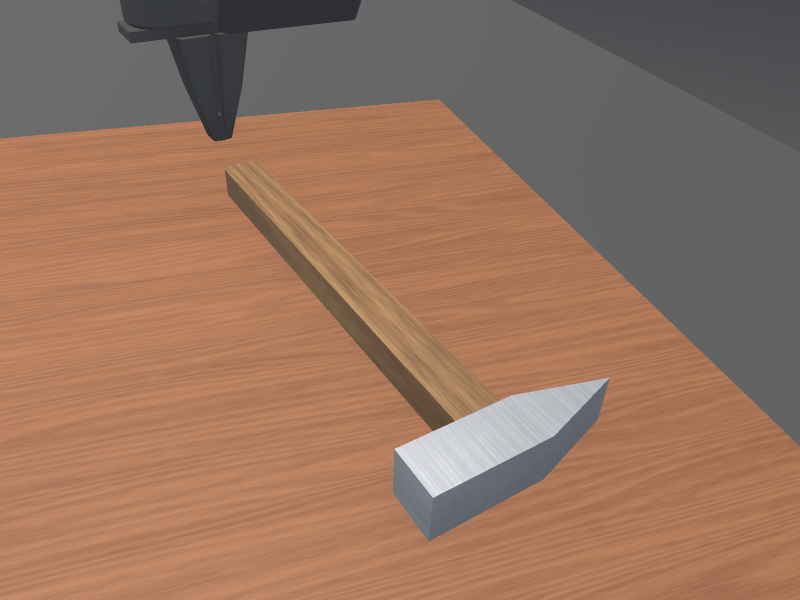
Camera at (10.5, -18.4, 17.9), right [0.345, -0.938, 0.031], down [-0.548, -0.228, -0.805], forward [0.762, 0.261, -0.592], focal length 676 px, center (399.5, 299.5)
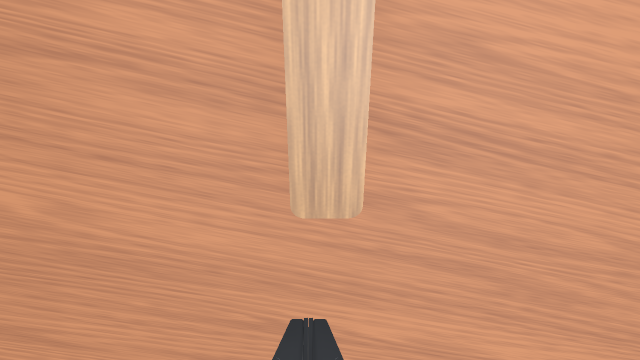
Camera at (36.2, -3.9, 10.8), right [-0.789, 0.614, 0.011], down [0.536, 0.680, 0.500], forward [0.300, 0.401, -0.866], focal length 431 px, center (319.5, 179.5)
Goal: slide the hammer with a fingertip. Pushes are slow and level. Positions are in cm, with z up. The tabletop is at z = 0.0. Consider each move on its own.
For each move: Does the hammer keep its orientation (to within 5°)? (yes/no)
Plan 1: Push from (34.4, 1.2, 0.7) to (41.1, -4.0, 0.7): no
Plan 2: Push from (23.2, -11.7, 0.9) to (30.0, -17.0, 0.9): no
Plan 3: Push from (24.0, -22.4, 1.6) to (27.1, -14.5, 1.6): yes
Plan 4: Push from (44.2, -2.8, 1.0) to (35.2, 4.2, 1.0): no
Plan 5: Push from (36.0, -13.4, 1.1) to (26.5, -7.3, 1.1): no
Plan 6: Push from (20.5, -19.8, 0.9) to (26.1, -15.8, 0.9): yes
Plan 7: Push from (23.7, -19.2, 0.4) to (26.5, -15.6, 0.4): yes
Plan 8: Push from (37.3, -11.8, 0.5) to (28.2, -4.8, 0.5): no
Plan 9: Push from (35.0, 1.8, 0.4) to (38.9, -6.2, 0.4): no
